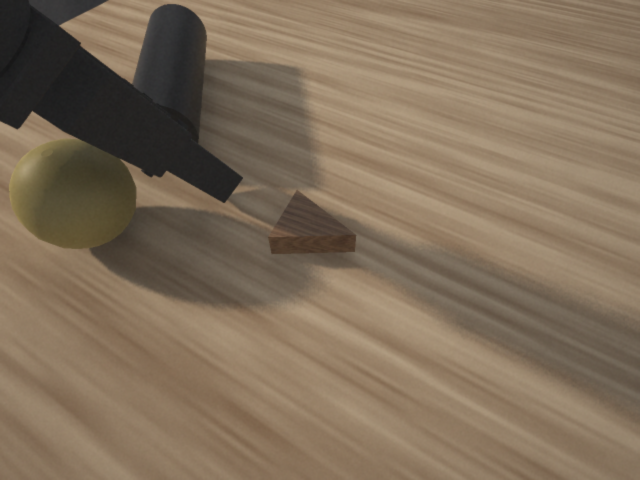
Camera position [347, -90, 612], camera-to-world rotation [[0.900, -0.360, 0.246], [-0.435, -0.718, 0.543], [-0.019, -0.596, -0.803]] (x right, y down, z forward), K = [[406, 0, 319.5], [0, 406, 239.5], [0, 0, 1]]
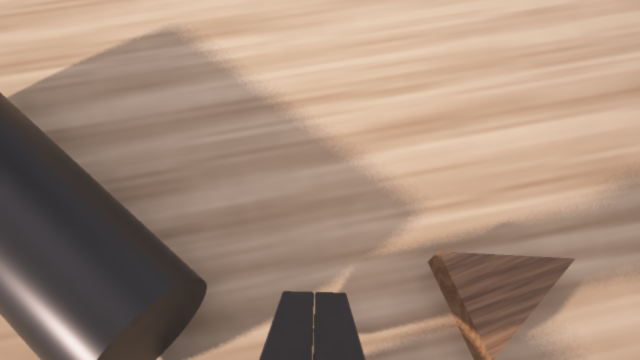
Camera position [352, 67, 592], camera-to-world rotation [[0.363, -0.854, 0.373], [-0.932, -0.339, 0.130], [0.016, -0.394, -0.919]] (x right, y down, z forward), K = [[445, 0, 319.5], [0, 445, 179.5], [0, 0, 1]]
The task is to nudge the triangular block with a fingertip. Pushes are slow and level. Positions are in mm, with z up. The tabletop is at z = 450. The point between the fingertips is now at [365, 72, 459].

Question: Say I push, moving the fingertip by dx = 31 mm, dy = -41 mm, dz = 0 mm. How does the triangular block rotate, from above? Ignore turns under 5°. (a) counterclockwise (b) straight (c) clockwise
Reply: c

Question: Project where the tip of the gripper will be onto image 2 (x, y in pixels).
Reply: [477, 272]

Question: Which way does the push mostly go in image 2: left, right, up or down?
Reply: right

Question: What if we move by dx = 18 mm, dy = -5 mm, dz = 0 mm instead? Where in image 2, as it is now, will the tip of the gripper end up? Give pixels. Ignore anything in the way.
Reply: [350, 269]

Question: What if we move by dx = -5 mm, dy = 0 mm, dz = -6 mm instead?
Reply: [307, 337]
